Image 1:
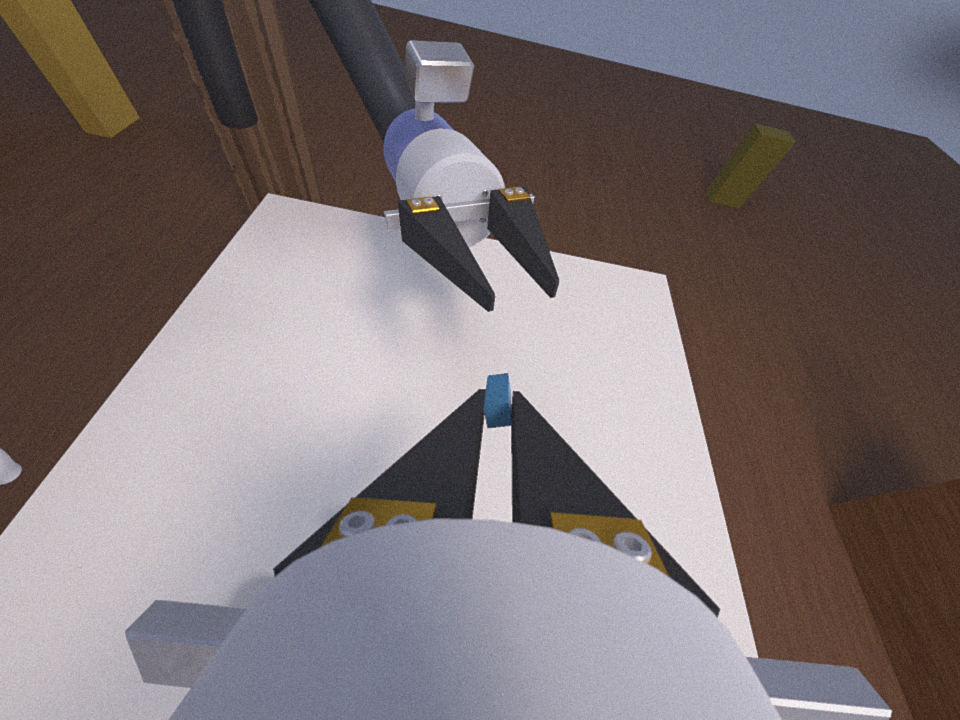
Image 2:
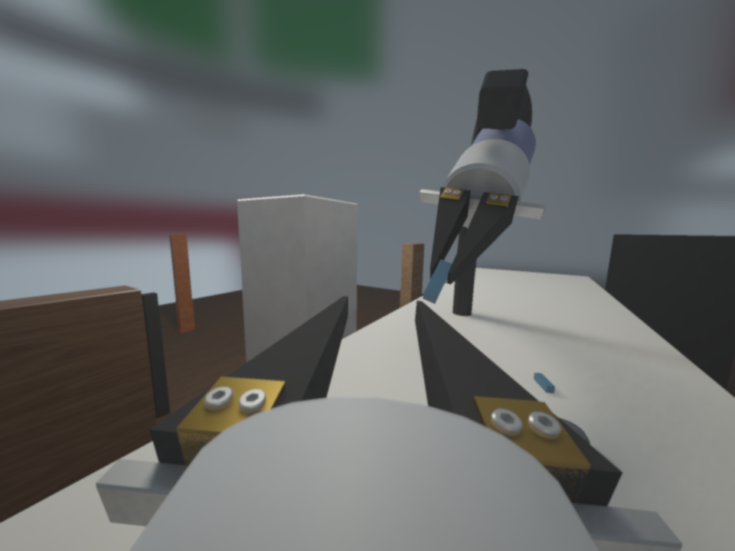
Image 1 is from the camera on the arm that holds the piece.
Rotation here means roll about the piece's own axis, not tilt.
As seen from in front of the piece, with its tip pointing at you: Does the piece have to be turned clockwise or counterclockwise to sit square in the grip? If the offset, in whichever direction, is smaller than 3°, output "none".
Counterclockwise

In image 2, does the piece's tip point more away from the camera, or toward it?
Toward
